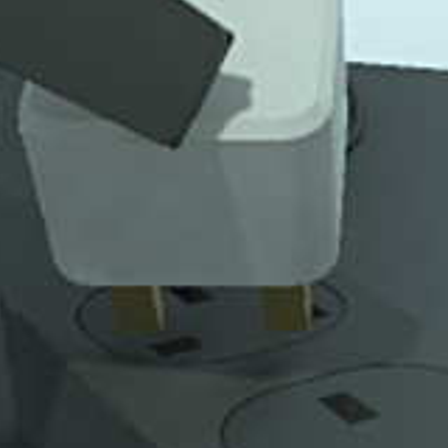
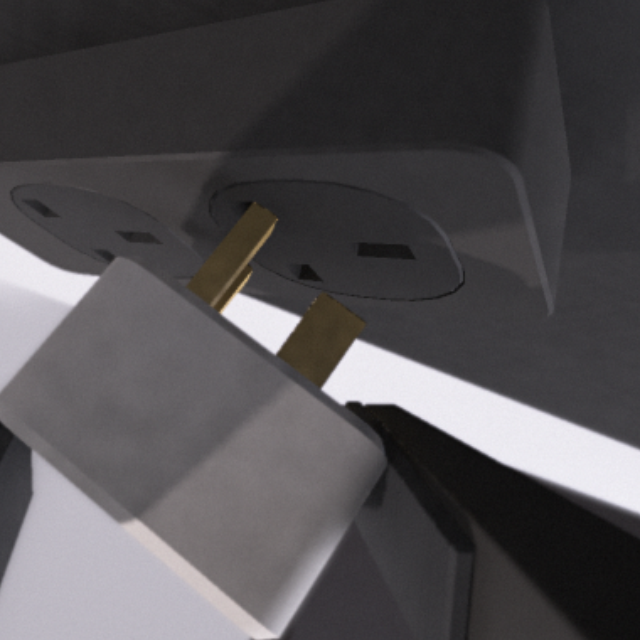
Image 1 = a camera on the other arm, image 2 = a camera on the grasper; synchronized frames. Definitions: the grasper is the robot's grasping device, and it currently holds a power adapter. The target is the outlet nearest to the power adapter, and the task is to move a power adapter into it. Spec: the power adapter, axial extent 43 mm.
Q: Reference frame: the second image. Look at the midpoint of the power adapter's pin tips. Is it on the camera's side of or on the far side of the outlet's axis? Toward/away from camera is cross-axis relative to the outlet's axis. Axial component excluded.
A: Far side
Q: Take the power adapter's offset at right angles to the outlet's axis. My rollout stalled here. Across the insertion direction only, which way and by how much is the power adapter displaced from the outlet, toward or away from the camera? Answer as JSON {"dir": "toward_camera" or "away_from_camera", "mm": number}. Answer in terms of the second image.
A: {"dir": "away_from_camera", "mm": 1.5}
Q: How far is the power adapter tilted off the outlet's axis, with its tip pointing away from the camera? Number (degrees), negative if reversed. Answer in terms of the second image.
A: 4.7
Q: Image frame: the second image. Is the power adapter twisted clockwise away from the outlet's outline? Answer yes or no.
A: Yes
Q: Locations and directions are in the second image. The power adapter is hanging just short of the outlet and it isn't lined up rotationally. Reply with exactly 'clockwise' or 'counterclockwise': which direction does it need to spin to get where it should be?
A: counterclockwise
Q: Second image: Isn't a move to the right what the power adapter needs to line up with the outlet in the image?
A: Yes
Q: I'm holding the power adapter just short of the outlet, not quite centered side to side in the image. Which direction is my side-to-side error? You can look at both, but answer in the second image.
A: Leftward.
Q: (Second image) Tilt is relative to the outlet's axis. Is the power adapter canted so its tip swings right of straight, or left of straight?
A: Right
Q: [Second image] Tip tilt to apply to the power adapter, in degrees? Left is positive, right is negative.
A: +19.8°
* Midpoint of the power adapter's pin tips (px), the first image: (220, 281)
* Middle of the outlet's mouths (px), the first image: (211, 308)
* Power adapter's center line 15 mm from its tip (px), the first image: (209, 202)
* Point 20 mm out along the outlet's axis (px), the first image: (205, 182)
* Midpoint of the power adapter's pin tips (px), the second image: (301, 279)
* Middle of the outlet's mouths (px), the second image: (332, 248)
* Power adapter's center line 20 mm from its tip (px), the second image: (225, 381)
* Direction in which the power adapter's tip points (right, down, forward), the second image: [0.62, -0.74, 0.28]
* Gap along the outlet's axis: 5.8 mm
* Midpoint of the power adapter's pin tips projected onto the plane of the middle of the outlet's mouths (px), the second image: (310, 246)
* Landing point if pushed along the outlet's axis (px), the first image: (222, 317)
